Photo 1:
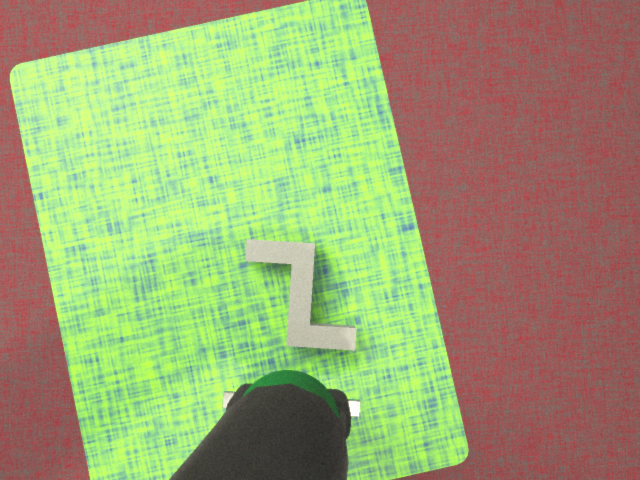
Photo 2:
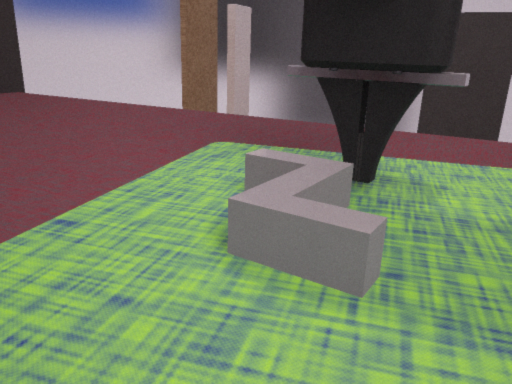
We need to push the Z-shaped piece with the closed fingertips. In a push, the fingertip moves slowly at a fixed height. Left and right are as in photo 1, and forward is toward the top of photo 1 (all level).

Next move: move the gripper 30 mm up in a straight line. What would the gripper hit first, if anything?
Nothing
